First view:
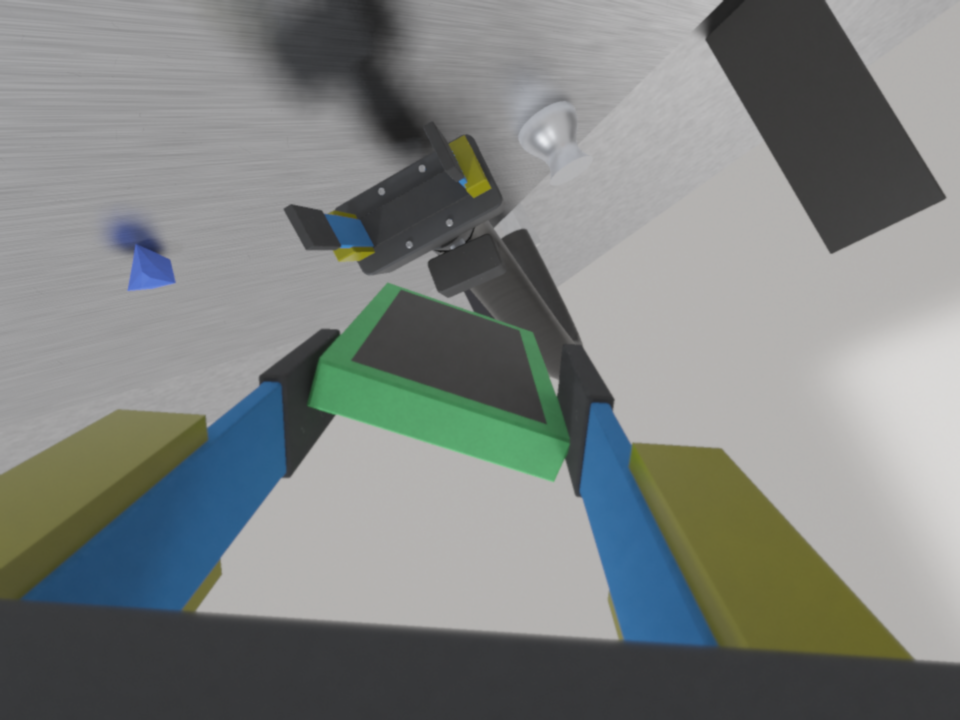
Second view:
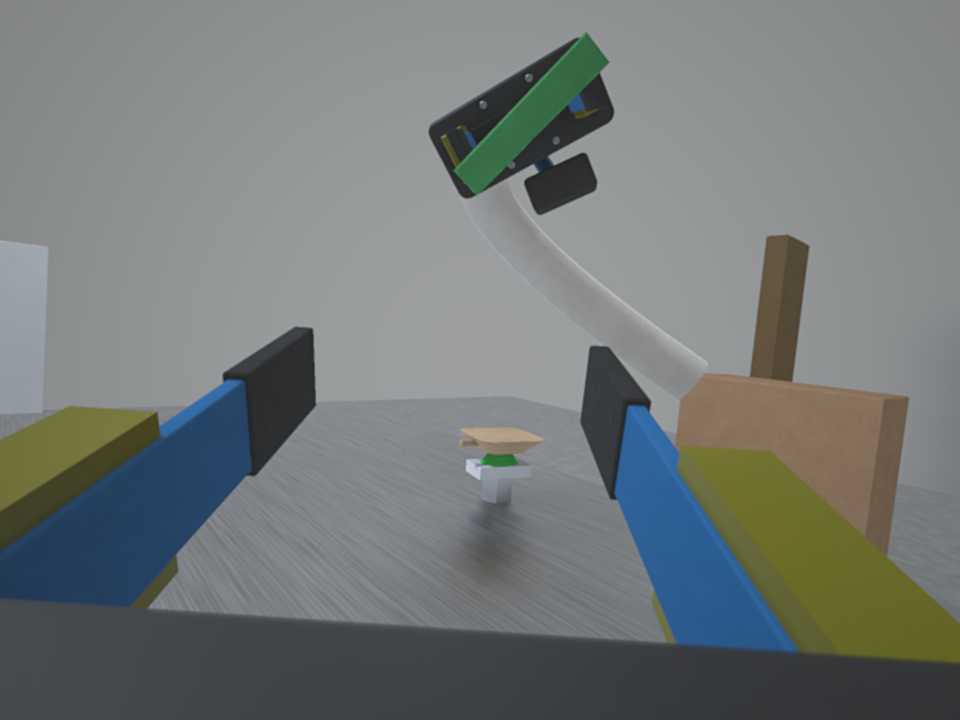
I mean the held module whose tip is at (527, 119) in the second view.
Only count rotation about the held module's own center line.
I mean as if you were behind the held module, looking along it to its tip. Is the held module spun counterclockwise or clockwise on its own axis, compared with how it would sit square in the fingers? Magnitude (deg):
Clockwise, 16°
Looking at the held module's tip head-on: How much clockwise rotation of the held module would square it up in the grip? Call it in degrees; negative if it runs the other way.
16
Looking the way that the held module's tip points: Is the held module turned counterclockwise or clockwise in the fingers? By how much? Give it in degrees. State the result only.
Clockwise, 16°
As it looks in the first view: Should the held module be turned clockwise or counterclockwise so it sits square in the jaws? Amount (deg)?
Counterclockwise, 16°
